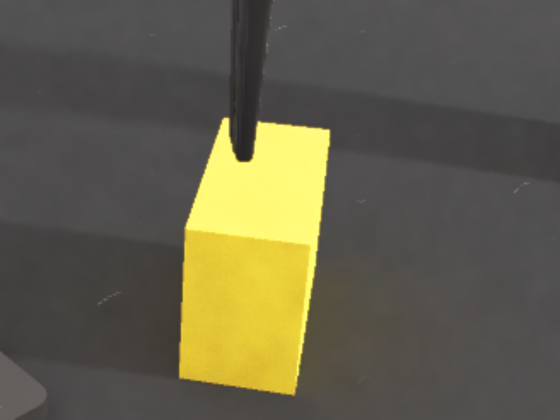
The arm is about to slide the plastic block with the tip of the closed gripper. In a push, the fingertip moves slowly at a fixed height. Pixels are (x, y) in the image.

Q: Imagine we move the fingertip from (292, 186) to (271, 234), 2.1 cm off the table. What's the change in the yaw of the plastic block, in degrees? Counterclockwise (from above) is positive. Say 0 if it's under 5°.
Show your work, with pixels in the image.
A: In the image, it goes mostly down.
The center of mass is at (257, 249). Projected to the push's height, it's at (255, 275).
The push's line passes through the center of mass.
Pushing down, through the center of mass, slides it with almost no turn.
Answer: 0
